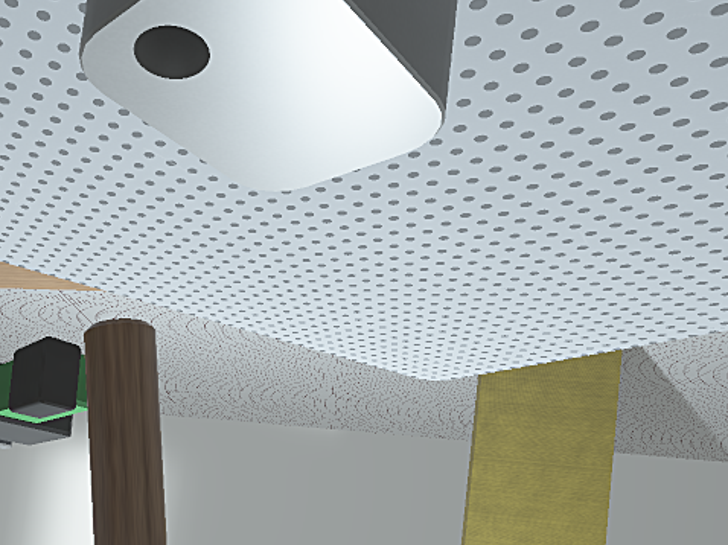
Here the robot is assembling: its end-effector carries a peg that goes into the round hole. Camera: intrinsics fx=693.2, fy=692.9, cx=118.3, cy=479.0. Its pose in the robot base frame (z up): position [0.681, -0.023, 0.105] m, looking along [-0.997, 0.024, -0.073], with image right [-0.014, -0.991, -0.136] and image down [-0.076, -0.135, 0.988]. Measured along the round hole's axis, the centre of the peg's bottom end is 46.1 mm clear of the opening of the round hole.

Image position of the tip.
[119, 326]

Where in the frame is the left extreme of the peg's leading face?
[89, 328]

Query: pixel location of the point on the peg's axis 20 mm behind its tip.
[125, 445]

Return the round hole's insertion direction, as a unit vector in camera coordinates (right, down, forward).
[0.14, -0.99, 0.07]

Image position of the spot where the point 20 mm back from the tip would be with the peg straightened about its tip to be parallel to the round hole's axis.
[103, 444]

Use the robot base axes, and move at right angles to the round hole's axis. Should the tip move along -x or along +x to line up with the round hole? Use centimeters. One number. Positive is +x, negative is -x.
+0.39

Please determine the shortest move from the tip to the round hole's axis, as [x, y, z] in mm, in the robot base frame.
[3.9, -2.5, 0.0]

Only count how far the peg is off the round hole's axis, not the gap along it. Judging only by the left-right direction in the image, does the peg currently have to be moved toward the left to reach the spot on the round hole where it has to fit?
No

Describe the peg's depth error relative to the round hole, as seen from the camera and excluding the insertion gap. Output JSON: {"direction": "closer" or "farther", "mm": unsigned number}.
{"direction": "farther", "mm": 4.0}

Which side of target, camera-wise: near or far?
Far.

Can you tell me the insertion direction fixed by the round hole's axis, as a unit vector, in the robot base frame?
[0.00, 0.00, -1.00]

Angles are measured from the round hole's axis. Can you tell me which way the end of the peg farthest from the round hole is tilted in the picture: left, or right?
Right

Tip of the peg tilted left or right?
Left

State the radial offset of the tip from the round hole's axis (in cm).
0.46
